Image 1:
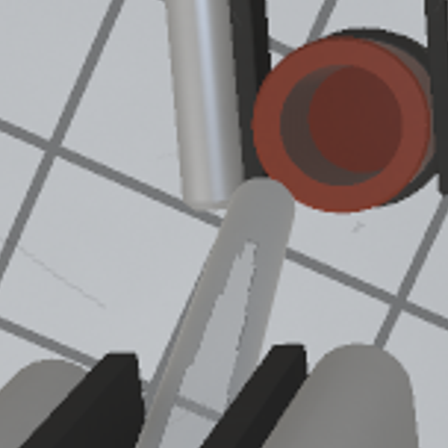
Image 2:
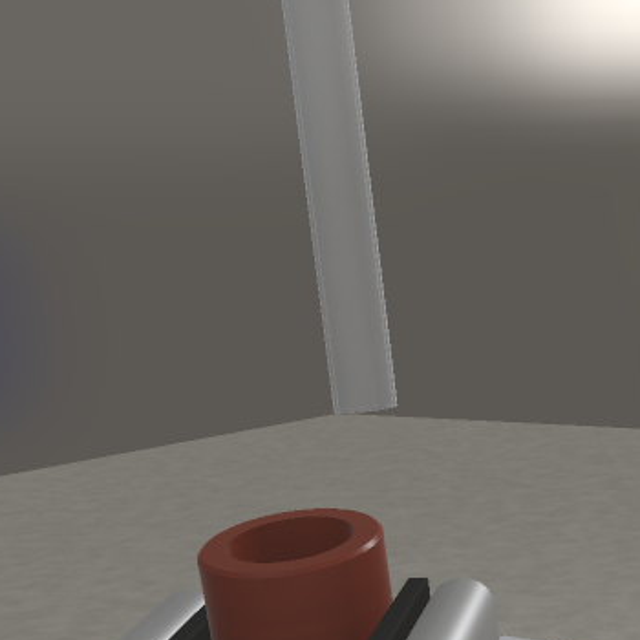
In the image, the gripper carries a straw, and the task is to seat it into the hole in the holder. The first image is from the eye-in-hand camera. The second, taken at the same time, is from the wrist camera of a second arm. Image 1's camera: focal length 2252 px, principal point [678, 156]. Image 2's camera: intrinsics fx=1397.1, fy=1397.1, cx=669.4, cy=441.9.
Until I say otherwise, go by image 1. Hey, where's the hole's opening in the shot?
[341, 125]
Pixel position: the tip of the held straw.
[262, 209]
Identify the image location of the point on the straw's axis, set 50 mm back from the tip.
[215, 359]
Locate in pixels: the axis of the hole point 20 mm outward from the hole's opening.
[323, 130]
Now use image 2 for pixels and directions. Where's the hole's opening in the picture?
[290, 538]
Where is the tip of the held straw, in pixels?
[365, 408]
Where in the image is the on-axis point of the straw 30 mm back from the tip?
[328, 110]
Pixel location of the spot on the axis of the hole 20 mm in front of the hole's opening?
[259, 344]
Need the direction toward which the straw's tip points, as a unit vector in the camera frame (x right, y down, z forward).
[0.09, 0.99, 0.13]
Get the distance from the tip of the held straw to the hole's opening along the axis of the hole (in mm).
10.9 mm
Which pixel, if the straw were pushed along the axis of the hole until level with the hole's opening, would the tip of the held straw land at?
[379, 508]
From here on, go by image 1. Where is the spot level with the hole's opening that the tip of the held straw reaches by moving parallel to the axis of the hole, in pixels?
[275, 202]
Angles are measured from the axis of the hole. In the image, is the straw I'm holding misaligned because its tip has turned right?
No
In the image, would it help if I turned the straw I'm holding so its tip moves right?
Yes
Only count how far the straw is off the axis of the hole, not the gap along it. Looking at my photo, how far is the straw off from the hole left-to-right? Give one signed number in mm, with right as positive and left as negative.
-6.8 mm
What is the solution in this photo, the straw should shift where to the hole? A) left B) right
B
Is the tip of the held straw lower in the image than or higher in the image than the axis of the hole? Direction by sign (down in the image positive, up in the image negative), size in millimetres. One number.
7.9
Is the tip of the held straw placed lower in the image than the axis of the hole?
Yes
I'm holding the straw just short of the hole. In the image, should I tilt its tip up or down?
Down
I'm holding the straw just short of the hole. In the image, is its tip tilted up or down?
Up
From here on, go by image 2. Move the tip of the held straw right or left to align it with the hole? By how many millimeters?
Left, 9.2 mm
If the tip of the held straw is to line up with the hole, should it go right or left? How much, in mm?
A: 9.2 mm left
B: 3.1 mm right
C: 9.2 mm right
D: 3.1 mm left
A
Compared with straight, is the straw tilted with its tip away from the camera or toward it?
It's tilted with its tip toward the camera.
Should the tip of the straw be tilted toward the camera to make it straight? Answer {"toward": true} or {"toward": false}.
{"toward": false}
